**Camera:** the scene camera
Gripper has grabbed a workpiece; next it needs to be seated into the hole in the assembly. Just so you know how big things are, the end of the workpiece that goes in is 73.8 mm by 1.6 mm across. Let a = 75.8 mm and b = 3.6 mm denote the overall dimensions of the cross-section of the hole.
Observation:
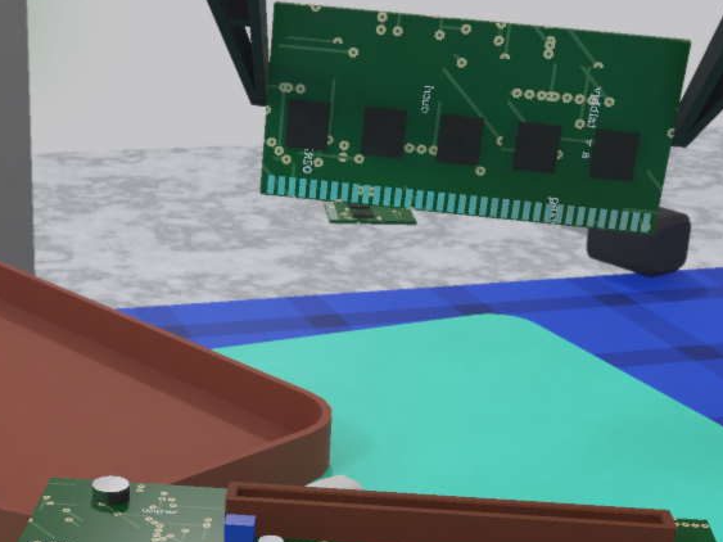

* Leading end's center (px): (454, 213)
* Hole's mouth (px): (447, 504)
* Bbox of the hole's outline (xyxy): [236, 486, 664, 523]
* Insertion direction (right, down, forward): [-0.03, 0.93, 0.37]
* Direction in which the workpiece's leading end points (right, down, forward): [-0.07, 0.90, 0.43]
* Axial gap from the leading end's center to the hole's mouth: 45.2 mm
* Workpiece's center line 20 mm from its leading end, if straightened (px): (463, 107)
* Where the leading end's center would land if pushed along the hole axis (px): (436, 433)
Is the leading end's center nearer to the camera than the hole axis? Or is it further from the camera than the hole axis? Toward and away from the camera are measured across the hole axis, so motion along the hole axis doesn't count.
Further
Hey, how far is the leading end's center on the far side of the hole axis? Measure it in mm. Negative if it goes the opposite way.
31.6
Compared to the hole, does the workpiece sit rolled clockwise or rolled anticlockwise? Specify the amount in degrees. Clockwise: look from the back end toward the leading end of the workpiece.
1° clockwise
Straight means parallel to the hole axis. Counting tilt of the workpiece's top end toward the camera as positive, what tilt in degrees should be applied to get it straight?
-3°
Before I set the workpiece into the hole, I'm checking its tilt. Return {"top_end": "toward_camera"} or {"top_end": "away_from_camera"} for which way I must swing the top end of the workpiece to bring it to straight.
{"top_end": "away_from_camera"}
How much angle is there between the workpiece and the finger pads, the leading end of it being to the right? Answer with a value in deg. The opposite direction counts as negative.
0
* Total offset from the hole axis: 31.8 mm
